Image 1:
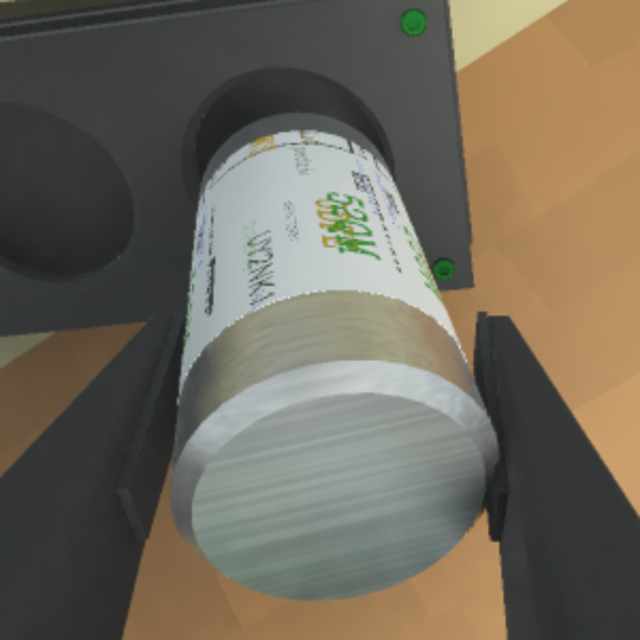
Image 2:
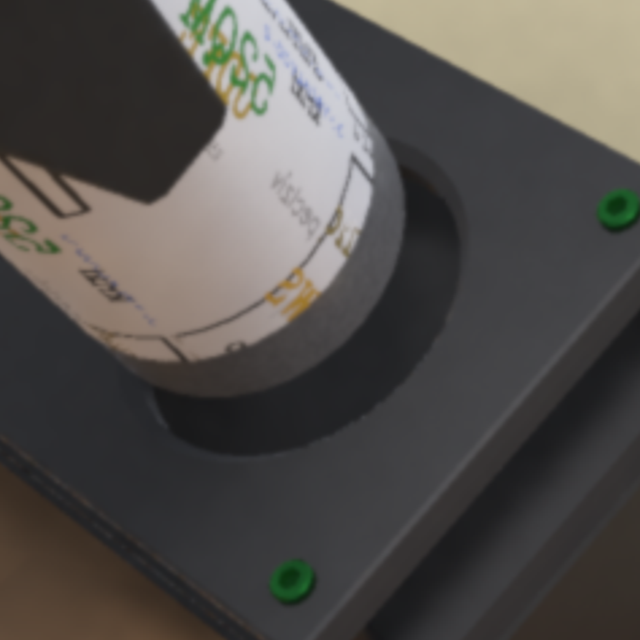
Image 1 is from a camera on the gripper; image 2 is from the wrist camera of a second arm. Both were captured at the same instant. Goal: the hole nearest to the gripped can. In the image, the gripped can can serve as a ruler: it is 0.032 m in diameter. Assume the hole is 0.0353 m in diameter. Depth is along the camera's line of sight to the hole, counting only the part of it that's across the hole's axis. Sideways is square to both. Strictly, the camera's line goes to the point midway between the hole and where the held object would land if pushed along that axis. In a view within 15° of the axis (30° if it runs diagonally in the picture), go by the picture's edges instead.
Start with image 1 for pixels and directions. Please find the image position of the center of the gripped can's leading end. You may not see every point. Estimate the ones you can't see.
(298, 199)
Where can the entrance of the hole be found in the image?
(288, 174)
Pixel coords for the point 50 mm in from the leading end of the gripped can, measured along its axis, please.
(327, 394)
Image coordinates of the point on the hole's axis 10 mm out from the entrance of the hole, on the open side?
(279, 196)
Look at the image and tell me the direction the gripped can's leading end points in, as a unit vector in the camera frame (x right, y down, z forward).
[-0.18, -0.51, 0.84]
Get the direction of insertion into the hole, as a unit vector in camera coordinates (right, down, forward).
[0.02, -0.48, 0.87]
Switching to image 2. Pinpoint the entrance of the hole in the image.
(288, 292)
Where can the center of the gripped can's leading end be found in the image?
(250, 247)
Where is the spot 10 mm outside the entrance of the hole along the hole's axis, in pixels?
(238, 230)
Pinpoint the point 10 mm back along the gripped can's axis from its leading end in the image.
(204, 196)
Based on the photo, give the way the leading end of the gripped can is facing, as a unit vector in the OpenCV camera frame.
[0.25, 0.30, 0.92]
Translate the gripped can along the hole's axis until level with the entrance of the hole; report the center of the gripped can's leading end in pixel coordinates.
(302, 311)
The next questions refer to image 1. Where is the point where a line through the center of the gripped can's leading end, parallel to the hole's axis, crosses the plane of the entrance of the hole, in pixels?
(306, 176)
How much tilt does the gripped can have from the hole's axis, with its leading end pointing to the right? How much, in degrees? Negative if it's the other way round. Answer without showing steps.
-12
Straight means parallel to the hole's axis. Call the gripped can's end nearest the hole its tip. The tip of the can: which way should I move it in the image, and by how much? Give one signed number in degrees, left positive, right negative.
-12°
